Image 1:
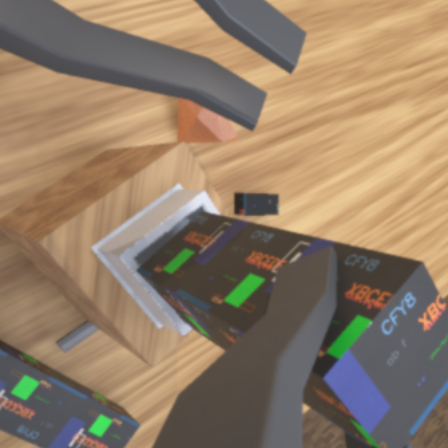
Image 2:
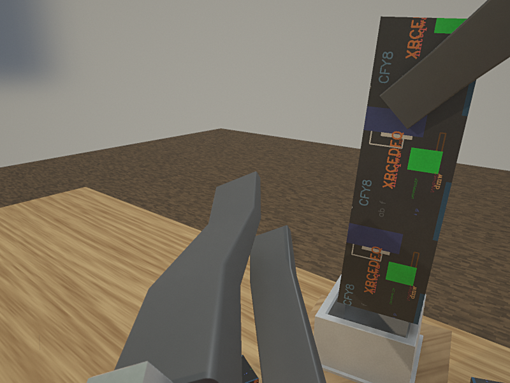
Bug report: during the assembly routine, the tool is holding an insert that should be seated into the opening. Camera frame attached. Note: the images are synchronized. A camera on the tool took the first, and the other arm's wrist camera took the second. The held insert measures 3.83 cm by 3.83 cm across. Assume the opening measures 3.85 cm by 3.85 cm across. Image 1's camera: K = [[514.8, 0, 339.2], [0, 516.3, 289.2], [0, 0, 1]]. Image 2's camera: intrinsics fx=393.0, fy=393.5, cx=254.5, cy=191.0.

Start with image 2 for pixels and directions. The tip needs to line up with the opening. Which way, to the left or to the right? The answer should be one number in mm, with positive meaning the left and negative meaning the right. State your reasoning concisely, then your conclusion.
Tip at (380, 292), opening at (373, 304)
Gap along the axis ≈ 7.9 mm
Pushed straight in, it lands at (378, 305)
Its miss has a component of 5.9 px to the right
Scale that way ≈ 1.97 px/mm
Offset = 5.9 / 1.97 = 3.0 mm
=> 3.0
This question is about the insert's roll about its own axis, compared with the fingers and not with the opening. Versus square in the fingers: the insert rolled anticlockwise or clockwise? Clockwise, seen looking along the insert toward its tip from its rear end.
Anticlockwise
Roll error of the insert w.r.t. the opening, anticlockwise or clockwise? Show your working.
Across its tip, its midline runs from (344, 283) to (418, 303)
Matched to the opening, that would run from (345, 281) to (418, 304)
So it's rolled about 5° anticlockwise
=> Anticlockwise
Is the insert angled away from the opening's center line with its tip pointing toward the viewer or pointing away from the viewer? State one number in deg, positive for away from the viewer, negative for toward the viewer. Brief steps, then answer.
If it were straight, the insert would be seen about 59° from end-on
It's seen about 59° from end-on
Its rear end leans 59 - 59 = 0°
=> 0
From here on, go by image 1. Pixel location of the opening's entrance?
(194, 264)
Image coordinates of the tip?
(197, 271)
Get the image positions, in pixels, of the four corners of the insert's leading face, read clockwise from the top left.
(135, 270), (202, 210), (250, 271), (192, 329)
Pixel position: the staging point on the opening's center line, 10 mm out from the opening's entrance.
(204, 267)
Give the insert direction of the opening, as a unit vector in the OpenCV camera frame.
[-0.65, -0.17, 0.74]
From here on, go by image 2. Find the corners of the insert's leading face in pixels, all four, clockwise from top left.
(350, 267), (419, 284), (417, 324), (337, 301)
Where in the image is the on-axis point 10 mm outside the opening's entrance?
(375, 288)
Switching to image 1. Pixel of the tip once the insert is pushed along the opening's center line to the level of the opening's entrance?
(189, 268)
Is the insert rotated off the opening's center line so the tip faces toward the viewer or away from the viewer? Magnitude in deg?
Away, 2°
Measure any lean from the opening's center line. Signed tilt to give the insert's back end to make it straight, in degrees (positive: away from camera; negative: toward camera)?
+2°
